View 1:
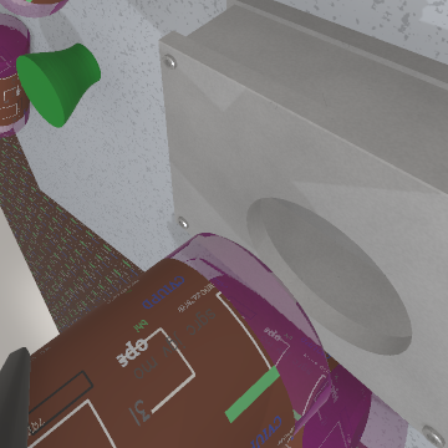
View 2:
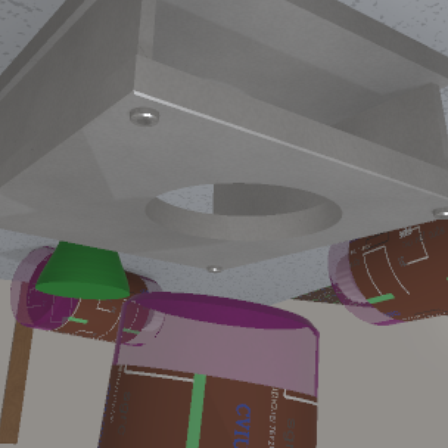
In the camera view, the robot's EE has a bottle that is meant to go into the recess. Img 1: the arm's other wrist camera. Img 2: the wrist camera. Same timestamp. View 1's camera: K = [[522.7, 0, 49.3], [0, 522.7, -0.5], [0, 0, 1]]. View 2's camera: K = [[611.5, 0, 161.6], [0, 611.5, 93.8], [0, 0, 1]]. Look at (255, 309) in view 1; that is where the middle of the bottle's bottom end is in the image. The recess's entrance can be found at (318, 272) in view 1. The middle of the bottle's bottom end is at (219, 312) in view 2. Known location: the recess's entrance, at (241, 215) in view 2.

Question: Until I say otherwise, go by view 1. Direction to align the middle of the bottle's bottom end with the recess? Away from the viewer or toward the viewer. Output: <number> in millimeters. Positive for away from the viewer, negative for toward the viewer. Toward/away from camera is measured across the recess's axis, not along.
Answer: 2
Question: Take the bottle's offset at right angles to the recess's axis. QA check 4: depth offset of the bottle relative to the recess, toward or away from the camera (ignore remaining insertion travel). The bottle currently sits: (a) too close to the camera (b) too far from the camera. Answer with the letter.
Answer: a
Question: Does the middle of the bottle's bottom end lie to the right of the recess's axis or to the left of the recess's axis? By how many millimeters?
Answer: left, 5 mm
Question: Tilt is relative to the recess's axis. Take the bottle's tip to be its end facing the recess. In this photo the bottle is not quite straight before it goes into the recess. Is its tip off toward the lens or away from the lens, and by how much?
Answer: Away from the lens, 3°
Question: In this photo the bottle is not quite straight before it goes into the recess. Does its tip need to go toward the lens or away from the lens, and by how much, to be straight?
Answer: Toward the lens, 3°
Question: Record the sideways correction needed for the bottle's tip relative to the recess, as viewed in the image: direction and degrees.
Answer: Left, 4°
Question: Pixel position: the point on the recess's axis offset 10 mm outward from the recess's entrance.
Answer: (298, 295)
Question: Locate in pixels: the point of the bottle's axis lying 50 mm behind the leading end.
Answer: (111, 434)
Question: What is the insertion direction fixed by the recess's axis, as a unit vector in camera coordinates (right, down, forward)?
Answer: [0.80, -0.43, 0.42]
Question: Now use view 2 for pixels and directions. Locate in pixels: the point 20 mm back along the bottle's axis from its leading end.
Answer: (210, 405)
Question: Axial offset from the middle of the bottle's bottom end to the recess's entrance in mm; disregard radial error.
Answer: 23 mm
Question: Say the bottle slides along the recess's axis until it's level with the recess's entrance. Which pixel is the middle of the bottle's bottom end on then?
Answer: (220, 216)
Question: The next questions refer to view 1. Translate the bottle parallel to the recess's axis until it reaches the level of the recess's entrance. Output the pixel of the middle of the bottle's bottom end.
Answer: (305, 255)
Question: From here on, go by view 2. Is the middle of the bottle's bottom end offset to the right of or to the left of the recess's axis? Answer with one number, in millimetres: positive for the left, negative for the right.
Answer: 5
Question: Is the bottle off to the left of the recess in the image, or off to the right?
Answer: It's off to the left.
